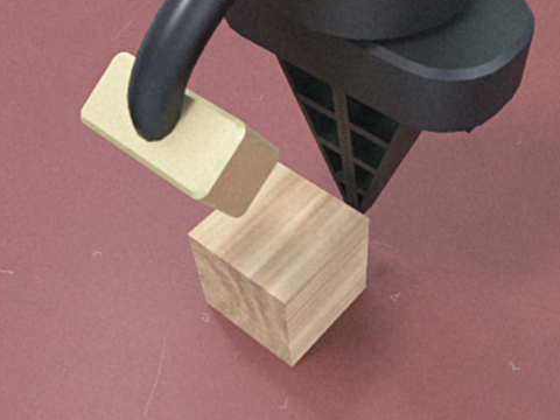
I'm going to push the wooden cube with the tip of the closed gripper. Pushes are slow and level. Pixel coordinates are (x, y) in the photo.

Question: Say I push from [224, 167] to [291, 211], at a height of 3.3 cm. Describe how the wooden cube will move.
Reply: It slides, and turns clockwise by about 25° (seen from above).
